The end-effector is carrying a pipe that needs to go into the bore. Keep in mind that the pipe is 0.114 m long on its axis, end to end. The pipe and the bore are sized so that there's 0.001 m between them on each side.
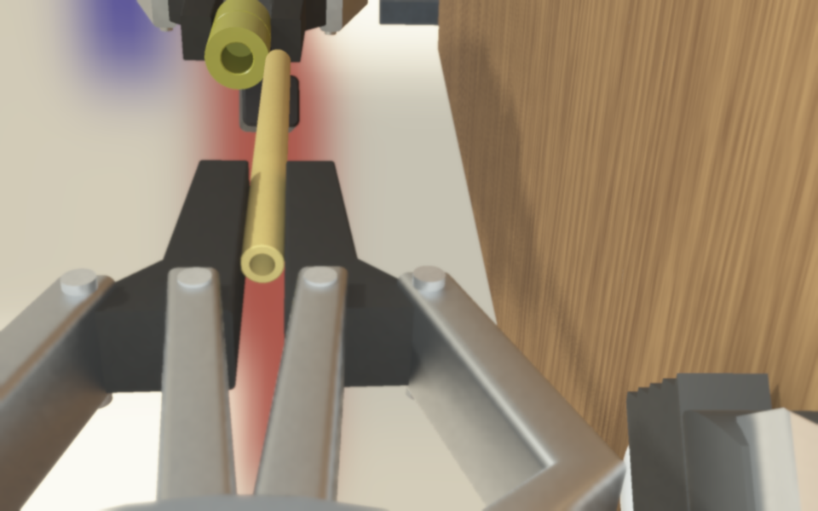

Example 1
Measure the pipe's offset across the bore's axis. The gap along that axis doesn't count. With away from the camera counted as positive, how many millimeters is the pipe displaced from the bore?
-3.1 mm
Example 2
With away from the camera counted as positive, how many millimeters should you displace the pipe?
3.1 mm
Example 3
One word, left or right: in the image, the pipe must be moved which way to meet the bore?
left
